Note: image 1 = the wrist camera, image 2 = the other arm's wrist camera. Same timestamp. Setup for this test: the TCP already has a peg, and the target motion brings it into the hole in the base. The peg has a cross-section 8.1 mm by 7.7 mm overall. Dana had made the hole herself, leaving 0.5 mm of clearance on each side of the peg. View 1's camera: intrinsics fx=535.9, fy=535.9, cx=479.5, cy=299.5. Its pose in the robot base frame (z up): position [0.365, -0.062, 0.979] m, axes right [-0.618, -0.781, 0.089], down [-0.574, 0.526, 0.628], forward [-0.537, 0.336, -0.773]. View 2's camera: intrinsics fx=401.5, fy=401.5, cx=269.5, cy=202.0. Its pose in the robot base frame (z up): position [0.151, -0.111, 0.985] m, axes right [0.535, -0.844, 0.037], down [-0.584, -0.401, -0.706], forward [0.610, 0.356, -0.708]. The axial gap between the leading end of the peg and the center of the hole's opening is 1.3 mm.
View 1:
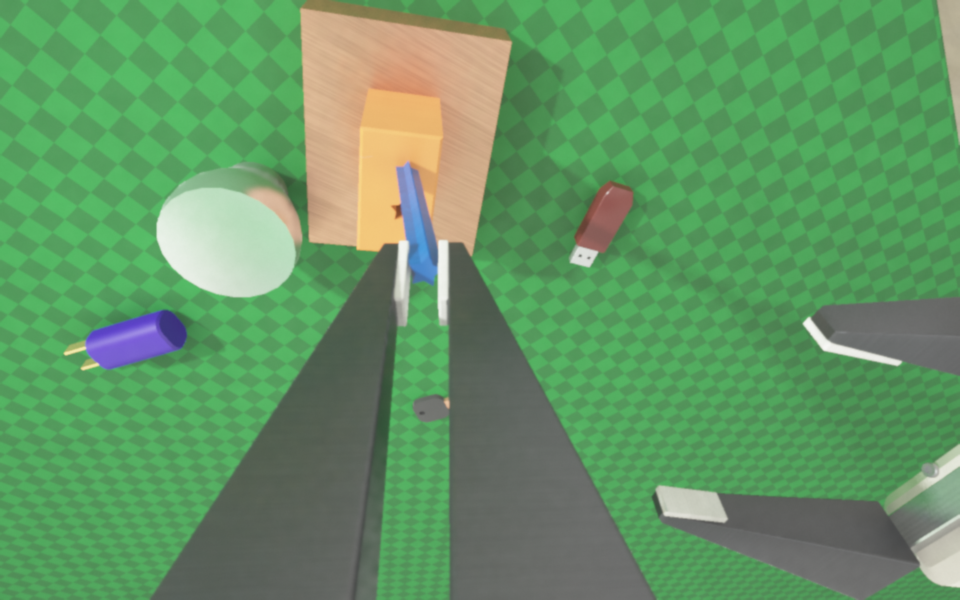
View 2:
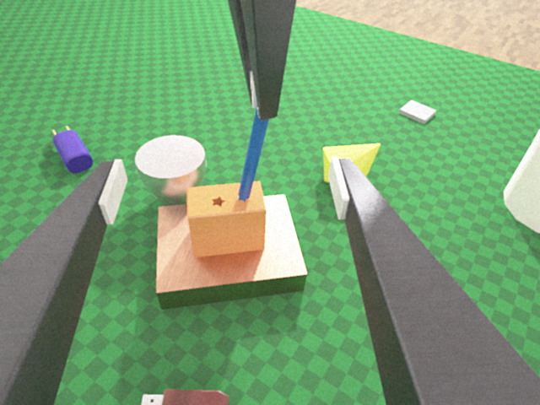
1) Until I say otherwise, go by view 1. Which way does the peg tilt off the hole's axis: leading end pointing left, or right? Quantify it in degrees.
4 degrees left

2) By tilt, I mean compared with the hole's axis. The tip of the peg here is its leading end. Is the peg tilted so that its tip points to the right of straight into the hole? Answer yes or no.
no

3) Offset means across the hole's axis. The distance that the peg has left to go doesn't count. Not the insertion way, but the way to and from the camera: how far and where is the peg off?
16.4 mm too close to the camera

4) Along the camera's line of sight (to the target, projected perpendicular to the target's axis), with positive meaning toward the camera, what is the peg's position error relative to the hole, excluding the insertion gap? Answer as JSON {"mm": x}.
{"mm": 16.4}

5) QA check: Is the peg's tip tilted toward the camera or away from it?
The tip is tilted 9° away from the camera.

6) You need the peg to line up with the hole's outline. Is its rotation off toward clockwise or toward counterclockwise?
It's off toward clockwise.

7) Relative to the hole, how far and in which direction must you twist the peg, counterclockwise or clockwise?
Twist it 5° counterclockwise.
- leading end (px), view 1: (406, 172)
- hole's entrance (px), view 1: (403, 210)
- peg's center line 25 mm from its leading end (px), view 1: (410, 195)
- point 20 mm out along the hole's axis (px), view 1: (402, 239)
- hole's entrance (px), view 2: (218, 201)
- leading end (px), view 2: (243, 197)
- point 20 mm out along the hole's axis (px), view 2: (216, 178)
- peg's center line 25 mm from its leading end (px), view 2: (249, 170)
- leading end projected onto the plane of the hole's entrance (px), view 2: (243, 199)
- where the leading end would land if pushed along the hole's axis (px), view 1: (406, 170)

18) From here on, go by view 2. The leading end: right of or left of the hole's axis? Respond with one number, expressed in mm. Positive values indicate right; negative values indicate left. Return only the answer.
16.4

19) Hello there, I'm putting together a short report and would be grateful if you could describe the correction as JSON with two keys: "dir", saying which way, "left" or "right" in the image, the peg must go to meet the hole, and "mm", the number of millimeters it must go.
{"dir": "left", "mm": 16.4}
